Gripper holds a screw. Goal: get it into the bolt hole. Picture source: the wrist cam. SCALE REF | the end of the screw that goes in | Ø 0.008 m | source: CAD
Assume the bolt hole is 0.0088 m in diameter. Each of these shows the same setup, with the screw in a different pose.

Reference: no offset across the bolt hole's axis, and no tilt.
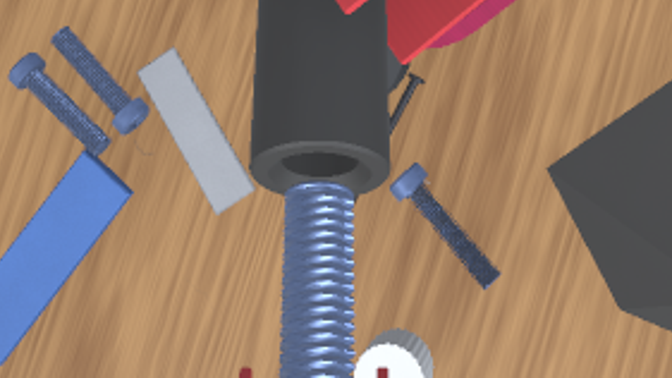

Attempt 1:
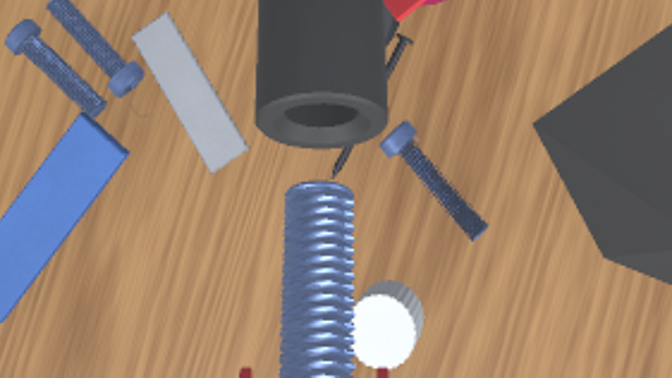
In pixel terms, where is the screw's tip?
(319, 193)

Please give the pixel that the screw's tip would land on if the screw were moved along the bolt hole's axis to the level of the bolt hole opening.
(319, 109)

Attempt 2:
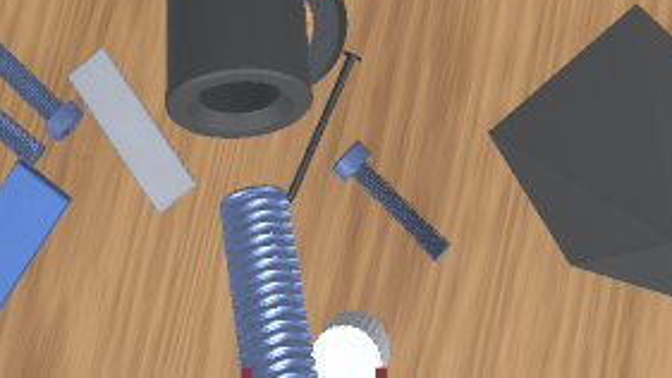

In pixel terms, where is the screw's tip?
(253, 199)

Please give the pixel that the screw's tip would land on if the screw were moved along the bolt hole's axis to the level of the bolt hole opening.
(250, 149)

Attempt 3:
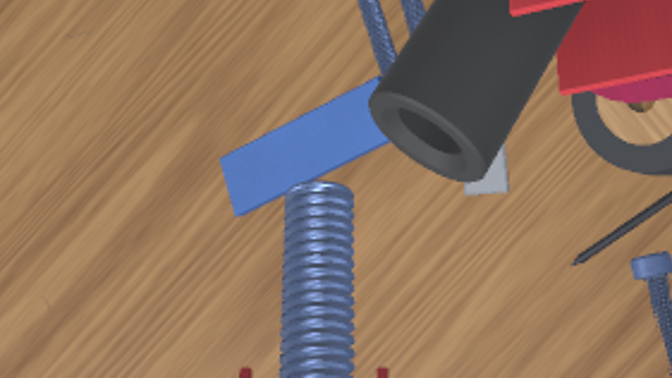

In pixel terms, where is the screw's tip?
(319, 193)

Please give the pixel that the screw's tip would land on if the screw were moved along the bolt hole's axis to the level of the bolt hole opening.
(380, 101)

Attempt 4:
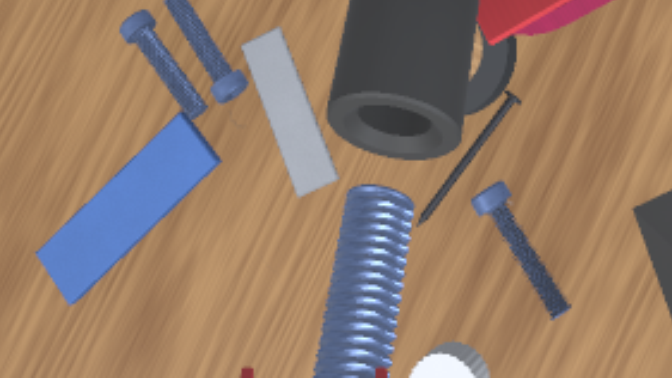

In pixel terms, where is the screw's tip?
(380, 199)

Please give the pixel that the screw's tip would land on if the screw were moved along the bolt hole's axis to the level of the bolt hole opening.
(392, 129)

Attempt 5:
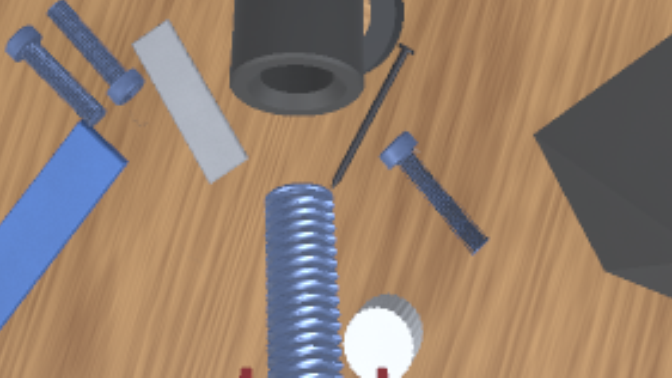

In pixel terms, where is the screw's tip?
(299, 196)

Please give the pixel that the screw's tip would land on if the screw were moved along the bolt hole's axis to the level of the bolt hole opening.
(301, 93)

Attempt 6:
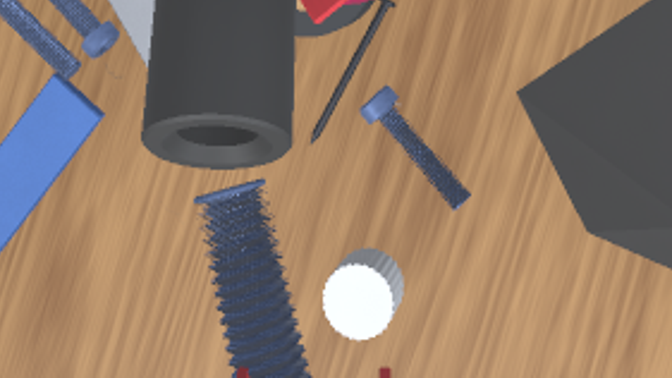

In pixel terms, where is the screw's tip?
(229, 187)

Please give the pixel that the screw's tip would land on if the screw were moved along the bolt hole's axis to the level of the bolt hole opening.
(231, 145)
